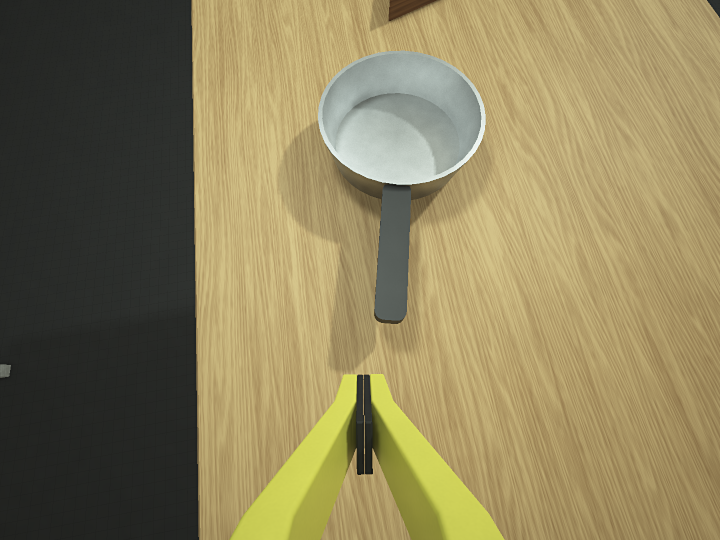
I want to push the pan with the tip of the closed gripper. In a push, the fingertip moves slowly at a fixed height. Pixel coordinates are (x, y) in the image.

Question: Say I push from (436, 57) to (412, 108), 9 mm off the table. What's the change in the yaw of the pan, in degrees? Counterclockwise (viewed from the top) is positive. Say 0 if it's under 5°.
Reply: 0
